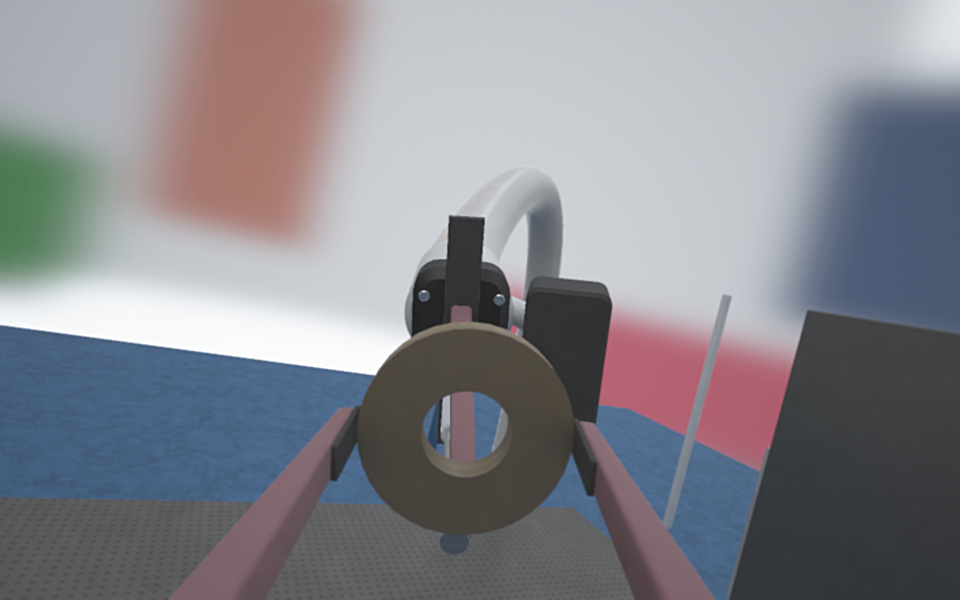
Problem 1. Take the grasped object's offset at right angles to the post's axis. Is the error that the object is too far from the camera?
No
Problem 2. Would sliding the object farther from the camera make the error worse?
No
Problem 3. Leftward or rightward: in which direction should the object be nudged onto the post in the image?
Leftward
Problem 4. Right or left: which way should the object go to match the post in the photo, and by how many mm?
Left, 2.4 mm
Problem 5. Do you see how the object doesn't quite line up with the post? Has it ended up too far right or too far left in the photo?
It's ended up too far right.
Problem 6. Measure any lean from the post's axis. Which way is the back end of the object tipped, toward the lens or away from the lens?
Toward the lens
